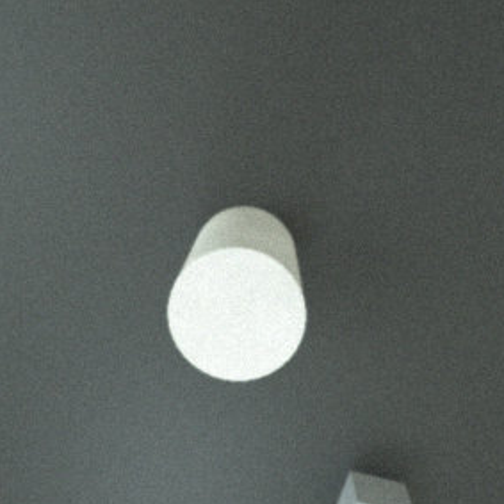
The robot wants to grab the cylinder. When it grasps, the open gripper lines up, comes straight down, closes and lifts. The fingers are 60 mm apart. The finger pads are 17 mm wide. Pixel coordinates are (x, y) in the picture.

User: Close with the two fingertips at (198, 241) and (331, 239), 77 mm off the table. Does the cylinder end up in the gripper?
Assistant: No
